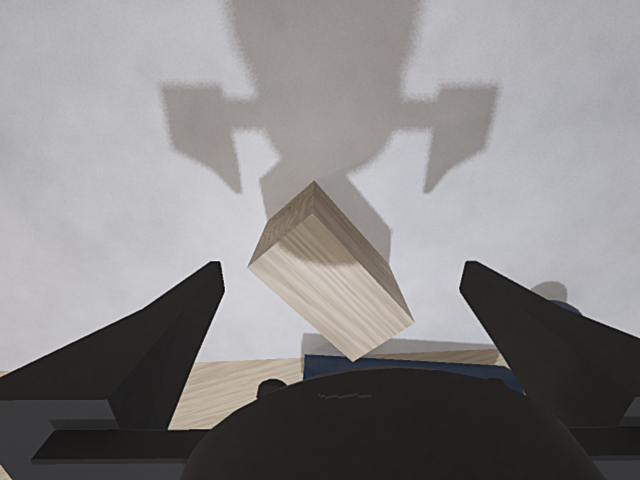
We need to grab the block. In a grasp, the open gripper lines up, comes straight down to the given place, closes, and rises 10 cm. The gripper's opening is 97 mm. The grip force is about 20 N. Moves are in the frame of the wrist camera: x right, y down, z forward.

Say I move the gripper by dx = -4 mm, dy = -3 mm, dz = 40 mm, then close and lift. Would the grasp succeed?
Yes
